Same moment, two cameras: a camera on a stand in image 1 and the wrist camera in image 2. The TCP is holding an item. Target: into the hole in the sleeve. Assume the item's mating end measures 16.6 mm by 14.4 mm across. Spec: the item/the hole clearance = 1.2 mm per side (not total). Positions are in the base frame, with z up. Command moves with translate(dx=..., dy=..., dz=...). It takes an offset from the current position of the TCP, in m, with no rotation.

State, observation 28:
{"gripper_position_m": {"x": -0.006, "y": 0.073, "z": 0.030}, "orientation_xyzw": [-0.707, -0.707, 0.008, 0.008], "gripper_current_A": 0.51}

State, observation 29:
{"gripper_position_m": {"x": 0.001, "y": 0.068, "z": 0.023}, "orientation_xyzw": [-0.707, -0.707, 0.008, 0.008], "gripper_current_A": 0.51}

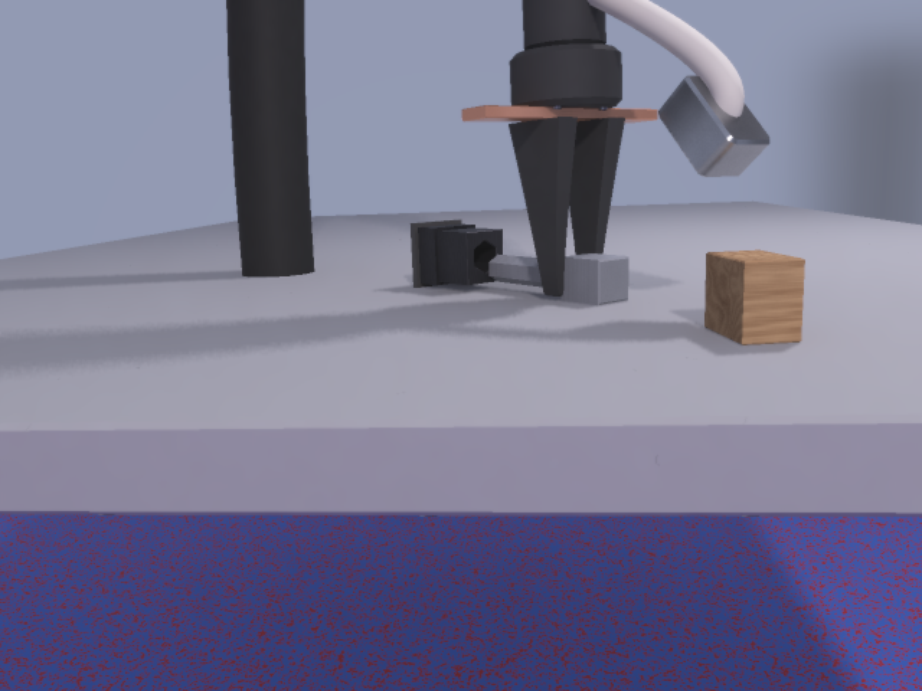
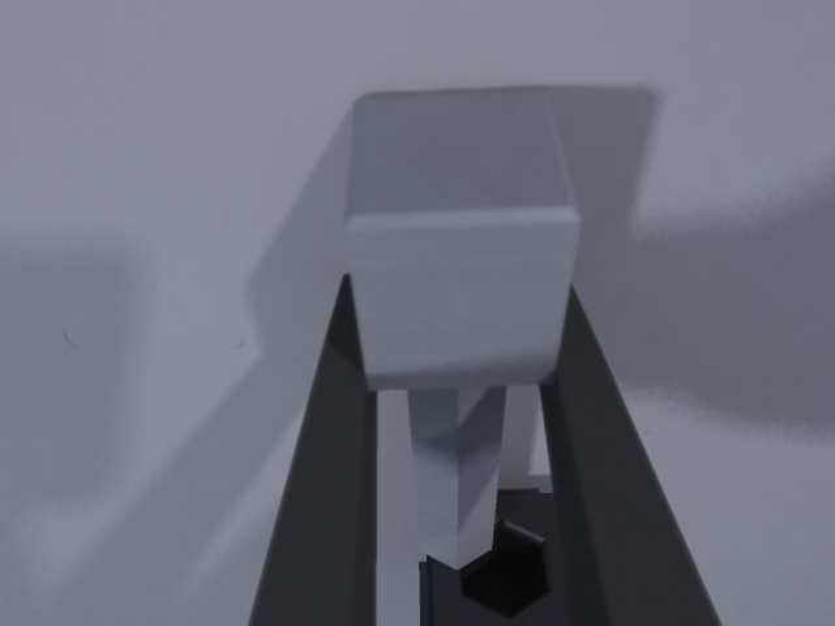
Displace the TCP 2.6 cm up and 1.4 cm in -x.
translate(dx=-0.014, dy=0.000, dz=0.026)
